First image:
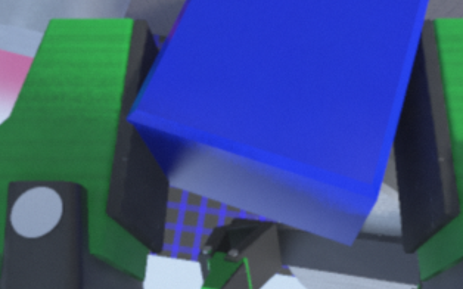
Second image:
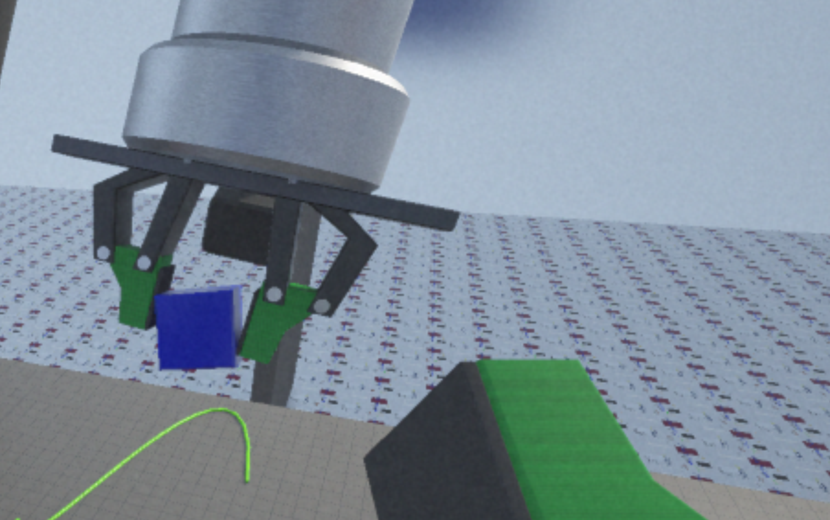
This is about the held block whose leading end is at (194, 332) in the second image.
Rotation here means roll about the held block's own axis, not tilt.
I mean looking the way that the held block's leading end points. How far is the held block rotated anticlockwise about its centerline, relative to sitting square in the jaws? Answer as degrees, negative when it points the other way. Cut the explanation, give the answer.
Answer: -18
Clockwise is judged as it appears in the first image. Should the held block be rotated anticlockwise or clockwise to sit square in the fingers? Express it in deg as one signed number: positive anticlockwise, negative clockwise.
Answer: 18
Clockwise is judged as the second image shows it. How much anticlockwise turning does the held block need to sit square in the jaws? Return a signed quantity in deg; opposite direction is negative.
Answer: -18
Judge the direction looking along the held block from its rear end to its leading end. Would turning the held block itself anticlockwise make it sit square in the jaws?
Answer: Yes
